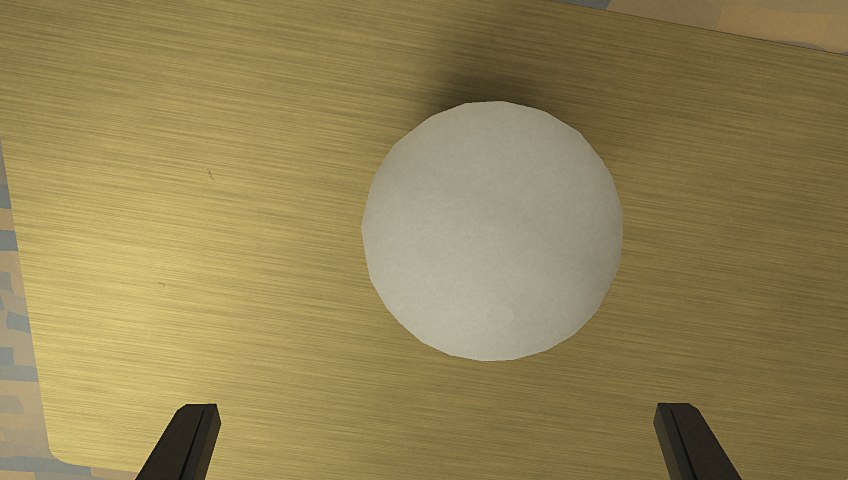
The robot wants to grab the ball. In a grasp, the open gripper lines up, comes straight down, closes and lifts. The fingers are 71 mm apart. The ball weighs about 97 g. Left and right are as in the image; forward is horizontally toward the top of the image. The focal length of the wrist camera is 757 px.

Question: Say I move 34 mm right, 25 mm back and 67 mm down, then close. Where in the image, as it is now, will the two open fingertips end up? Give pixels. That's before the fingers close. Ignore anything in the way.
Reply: (427, 281) and (707, 280)

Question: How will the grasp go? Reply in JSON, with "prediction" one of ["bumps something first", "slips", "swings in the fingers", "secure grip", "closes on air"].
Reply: {"prediction": "bumps something first"}
